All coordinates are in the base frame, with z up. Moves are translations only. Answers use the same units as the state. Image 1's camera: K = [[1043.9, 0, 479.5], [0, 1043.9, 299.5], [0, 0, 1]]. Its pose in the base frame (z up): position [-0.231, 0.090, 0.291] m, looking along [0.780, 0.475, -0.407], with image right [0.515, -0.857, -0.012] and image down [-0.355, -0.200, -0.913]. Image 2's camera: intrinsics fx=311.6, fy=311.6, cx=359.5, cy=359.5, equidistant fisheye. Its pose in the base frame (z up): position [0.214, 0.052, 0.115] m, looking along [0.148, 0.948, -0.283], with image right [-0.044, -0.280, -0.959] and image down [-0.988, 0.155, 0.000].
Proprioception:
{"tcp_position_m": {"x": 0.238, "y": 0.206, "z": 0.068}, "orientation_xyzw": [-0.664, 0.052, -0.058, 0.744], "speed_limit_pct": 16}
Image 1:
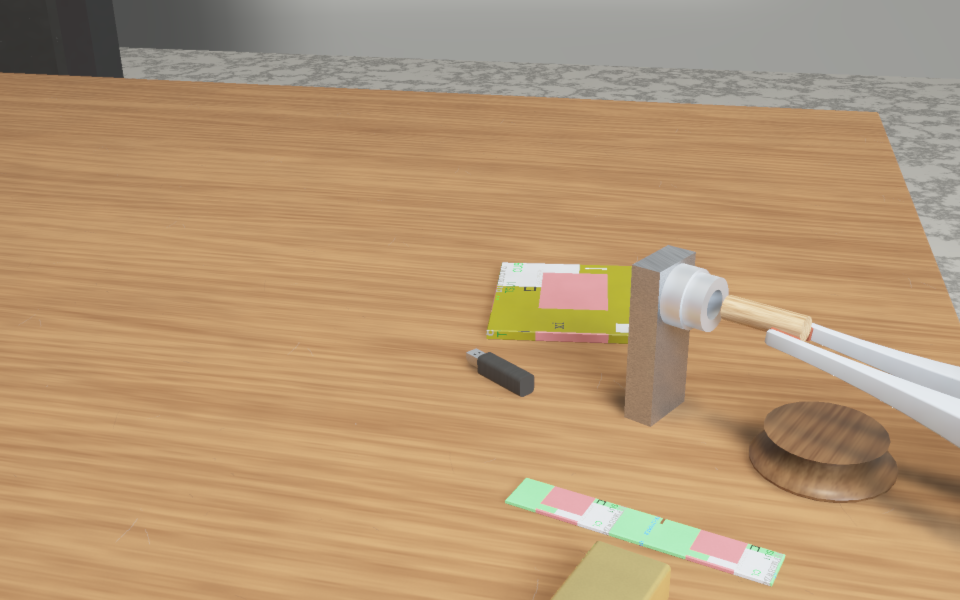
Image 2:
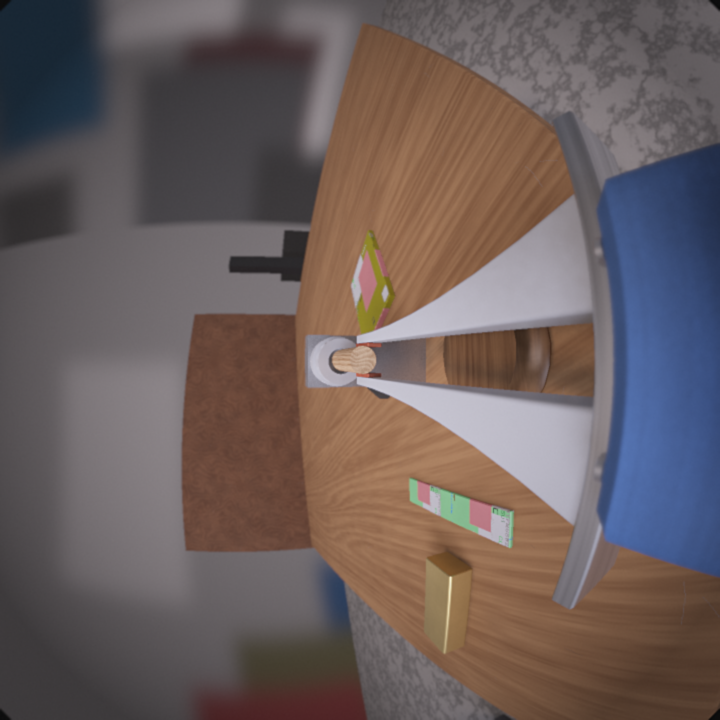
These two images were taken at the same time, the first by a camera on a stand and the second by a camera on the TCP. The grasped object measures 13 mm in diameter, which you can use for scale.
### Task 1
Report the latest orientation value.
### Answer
[-0.664, 0.052, -0.058, 0.744]

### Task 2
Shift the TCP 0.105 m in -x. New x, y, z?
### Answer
{"x": 0.133, "y": 0.206, "z": 0.068}

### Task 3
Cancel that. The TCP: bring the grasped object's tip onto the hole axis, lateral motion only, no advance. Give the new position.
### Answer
{"x": 0.237, "y": 0.206, "z": 0.068}
